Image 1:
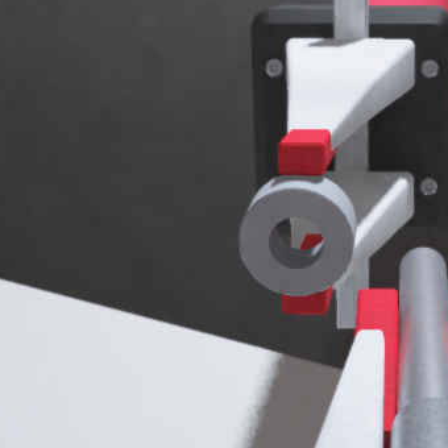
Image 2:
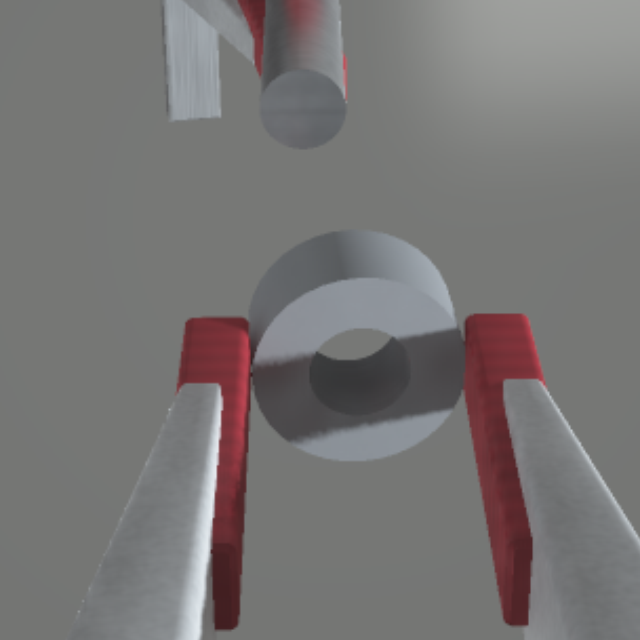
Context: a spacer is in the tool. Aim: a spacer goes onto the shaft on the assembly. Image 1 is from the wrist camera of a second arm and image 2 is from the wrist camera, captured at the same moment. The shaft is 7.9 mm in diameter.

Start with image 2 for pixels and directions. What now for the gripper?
Swing the spacer's tail end 4° left, pivoting on its leading end. Shift the spacer 4 mm left and 22 mm towards the camera. Then guide it straight on.
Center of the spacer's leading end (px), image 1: (296, 243)
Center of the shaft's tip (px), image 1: (422, 269)
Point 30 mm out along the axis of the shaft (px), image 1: (420, 224)
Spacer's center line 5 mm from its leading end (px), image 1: (299, 233)
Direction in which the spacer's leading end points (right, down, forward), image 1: [-0.02, 0.31, -0.95]
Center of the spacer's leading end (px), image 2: (349, 319)
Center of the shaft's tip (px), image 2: (302, 109)
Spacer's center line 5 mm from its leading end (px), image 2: (355, 346)
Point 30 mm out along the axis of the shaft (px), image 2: (303, 271)
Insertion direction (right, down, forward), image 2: [-0.02, -0.46, 0.89]
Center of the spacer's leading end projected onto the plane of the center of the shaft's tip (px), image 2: (349, 314)
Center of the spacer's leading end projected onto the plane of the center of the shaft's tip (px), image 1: (295, 244)
